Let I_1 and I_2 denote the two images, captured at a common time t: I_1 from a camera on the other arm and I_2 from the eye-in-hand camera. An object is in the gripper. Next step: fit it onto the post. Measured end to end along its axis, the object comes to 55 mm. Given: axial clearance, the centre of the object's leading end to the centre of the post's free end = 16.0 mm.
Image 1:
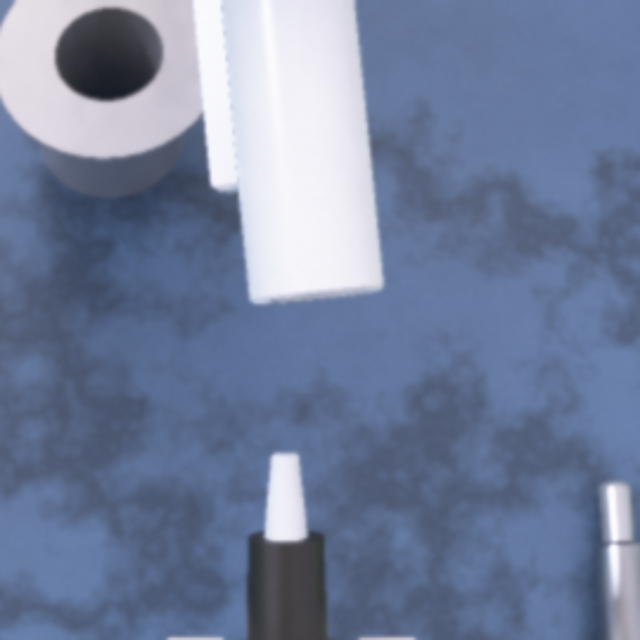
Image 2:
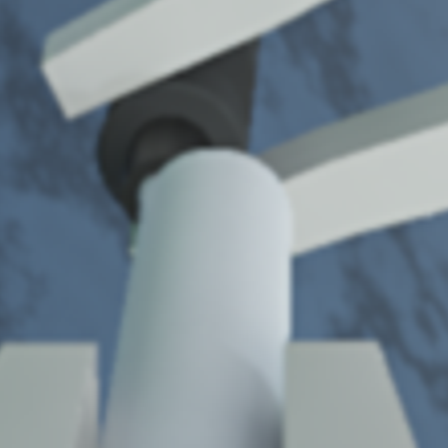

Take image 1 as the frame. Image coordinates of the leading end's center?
(317, 296)
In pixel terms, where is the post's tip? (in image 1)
(285, 455)
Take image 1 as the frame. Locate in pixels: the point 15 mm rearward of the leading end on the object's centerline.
(300, 137)
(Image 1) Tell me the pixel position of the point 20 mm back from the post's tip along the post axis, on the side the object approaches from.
(284, 256)
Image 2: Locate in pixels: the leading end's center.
(216, 216)
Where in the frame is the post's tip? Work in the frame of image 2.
(155, 225)
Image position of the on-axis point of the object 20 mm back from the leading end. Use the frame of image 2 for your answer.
(204, 333)
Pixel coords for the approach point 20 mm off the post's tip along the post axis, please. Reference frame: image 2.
(137, 307)
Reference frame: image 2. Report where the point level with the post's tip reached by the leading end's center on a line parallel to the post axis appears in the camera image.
(224, 158)
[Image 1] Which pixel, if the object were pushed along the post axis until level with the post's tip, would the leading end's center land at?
(317, 467)
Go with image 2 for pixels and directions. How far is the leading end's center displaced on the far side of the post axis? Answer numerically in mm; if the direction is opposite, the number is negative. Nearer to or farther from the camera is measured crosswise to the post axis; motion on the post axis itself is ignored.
-7.6
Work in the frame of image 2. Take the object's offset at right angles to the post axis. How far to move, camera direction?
7.6 mm away from the camera.
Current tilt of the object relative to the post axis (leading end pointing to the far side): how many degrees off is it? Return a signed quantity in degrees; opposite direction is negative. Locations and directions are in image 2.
-6
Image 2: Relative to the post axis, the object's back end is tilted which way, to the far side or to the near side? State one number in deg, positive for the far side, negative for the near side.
6
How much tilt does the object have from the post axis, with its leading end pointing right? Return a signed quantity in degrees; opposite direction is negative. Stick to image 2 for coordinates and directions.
-1
